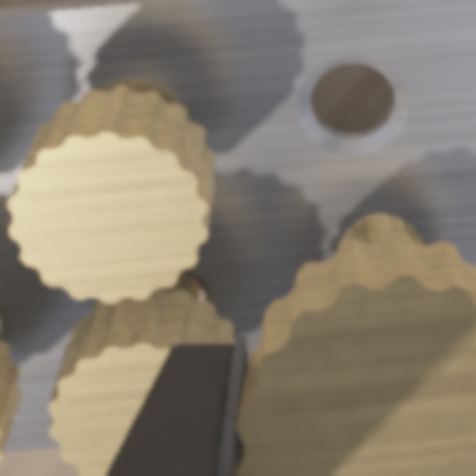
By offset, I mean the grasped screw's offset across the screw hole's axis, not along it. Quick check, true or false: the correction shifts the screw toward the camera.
False
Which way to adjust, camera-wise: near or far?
Far.
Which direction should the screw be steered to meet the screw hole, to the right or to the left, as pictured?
It should be steered to the left.
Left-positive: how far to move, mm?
2 mm
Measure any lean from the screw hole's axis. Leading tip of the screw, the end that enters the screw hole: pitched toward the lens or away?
Away
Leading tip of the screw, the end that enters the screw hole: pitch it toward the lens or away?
Toward the lens
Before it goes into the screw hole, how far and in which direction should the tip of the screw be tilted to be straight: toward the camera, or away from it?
22° toward the camera
